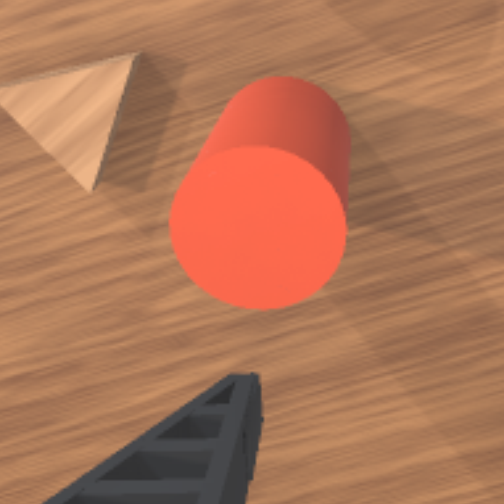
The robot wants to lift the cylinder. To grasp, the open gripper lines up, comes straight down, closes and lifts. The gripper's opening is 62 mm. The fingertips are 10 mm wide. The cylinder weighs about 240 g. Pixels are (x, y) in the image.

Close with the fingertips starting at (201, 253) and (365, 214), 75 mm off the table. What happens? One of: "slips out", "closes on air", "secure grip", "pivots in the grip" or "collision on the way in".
secure grip
